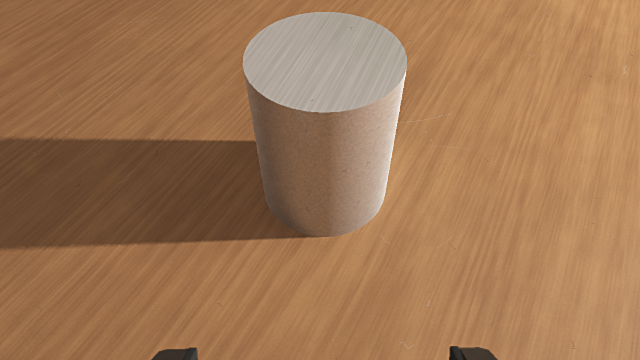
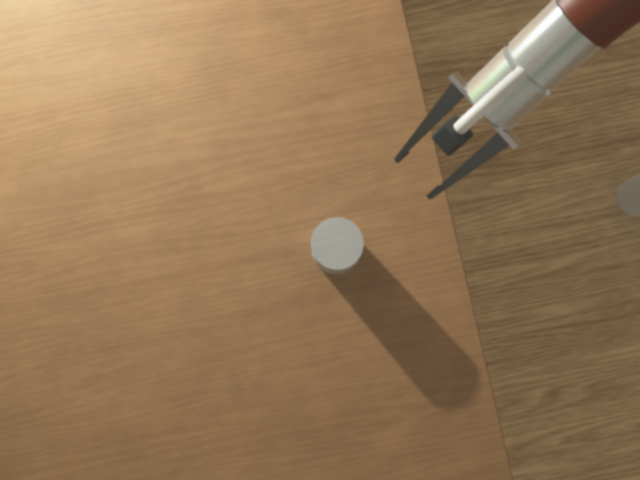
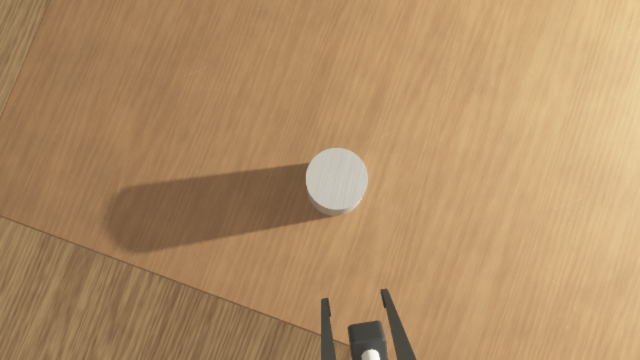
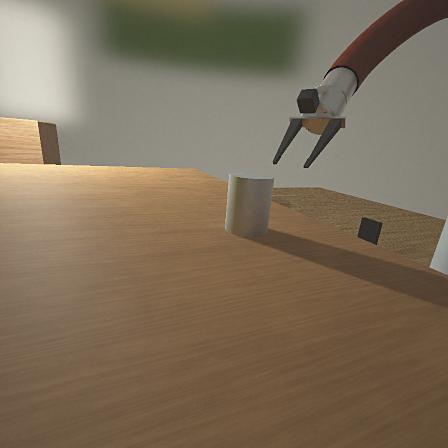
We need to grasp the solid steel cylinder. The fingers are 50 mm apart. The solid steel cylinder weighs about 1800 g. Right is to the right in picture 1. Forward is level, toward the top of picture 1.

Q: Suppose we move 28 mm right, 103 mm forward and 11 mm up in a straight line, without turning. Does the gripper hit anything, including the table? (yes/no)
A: no
